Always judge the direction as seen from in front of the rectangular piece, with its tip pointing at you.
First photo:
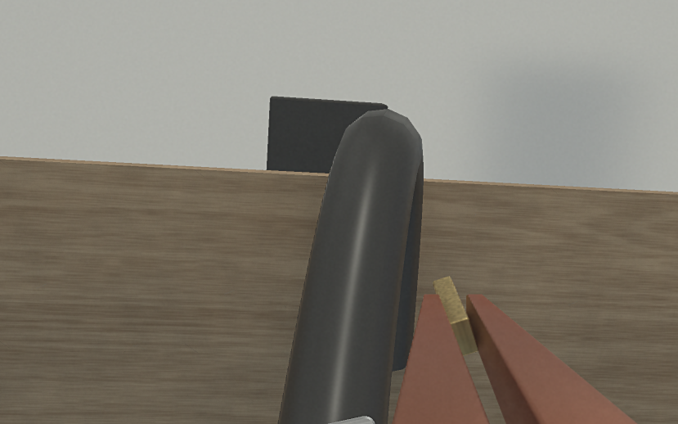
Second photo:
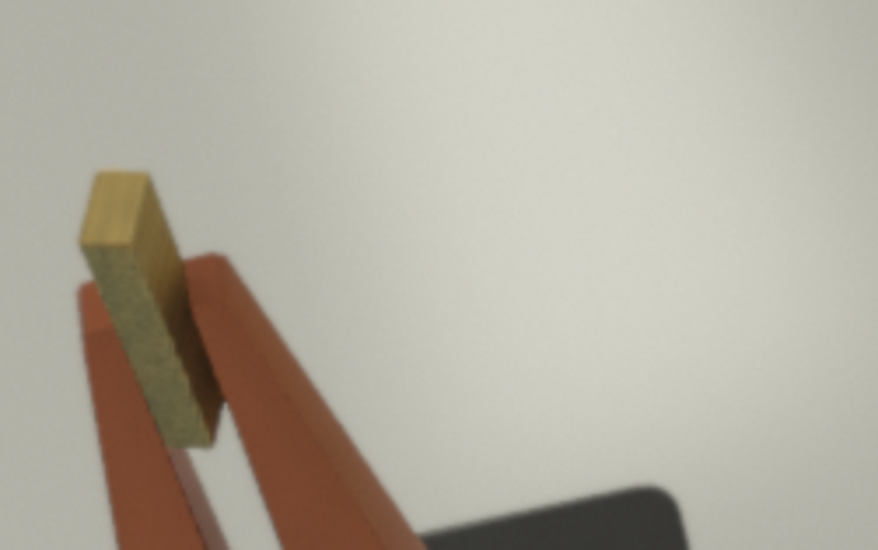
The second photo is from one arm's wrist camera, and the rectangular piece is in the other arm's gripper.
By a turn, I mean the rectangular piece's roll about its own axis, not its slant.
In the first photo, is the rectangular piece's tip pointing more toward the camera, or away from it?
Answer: Away
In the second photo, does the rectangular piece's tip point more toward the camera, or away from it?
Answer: Toward
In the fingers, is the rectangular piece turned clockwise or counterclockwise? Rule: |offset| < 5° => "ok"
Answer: Clockwise
